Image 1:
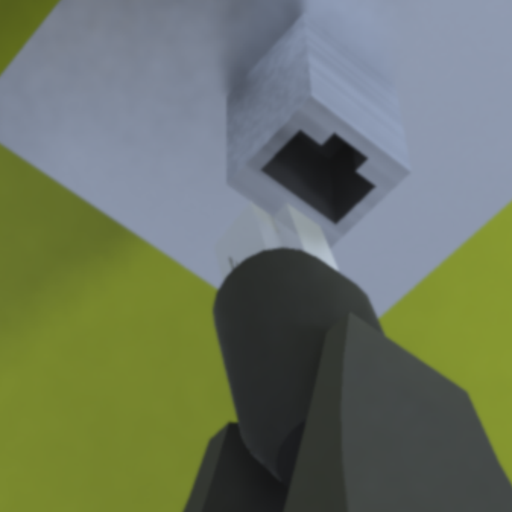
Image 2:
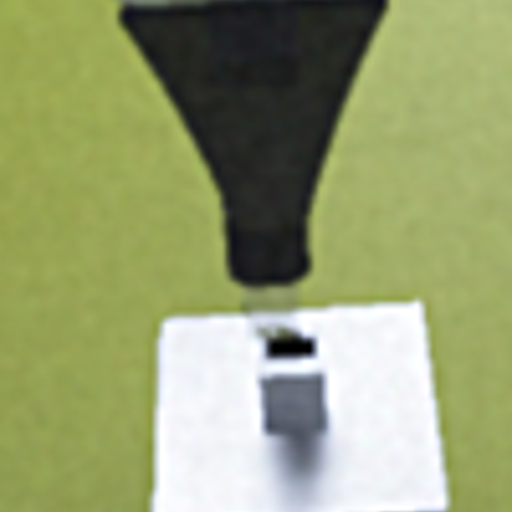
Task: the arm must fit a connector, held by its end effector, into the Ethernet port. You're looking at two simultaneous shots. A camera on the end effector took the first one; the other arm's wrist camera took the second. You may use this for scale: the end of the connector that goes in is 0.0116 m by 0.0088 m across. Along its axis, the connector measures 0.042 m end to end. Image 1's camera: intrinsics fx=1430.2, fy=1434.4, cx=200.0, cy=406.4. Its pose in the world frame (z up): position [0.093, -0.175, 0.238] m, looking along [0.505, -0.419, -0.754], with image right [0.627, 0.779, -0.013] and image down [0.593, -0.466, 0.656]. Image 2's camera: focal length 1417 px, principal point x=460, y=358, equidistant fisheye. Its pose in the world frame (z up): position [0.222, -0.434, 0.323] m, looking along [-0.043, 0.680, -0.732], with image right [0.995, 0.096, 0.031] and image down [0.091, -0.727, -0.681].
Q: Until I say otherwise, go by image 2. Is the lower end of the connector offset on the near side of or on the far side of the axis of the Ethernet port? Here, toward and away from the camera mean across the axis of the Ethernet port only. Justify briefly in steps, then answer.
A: Image 2: tip at x=273, y=330, Ethernet port at x=290, y=348
Image 1: tip at x=271, y=249, Ethernet port at x=318, y=178
Let g be the gap along the axis, d the offset away from image 2's camera, and s the offset to the right in image 2
s ≈ -3.3 mm
In image 2 it looks 4.3 mm out along the axis: 0.69 g + 0.73 d + 0.01 s = 4.3
In image 1 it looks 7.4 mm out along the axis: 0.53 g - 0.6 d + 0.6 s = 7.4
Solving: g = 11.8 mm, d = -5.2 mm
Final answer: Near side
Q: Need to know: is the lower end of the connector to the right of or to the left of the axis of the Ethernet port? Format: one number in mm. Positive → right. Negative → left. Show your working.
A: Tip at x=273, y=330, Ethernet port at x=290, y=348
Gap along the axis ≈ 11.7 mm
Pushed straight in, it lands at x=276, y=367
Its miss has a component of 14.8 px left
Scale that way ≈ 4.49 px/mm
Offset = 14.8 / 4.49 = 3.3 mm
Final answer: -3.3
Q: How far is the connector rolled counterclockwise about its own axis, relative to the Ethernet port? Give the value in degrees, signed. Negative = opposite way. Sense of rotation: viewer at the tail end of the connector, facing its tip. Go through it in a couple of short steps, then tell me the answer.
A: Across its tip, its midline runs from x=246, y=331 to x=300, y=328
Matched to the Ethernet port, that would run from x=246, y=331 to x=300, y=328
So it's rolled about 0°
Final answer: 0
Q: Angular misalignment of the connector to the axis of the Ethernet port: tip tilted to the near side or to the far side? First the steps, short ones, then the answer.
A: If it were straight, the connector would be seen about 44° from end-on
It's seen about 55° from end-on
Its tail end leans 55 - 44 = 11° to the far side, so its tip points to the near side
Final answer: Near side
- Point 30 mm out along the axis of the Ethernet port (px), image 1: x=333, y=336
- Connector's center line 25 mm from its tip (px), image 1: x=310, y=365
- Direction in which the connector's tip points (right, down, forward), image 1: [-0.11, -0.54, 0.83]
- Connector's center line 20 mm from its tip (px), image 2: x=268, y=251
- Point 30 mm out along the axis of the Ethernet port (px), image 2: x=282, y=250
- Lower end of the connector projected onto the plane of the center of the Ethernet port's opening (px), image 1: x=269, y=193
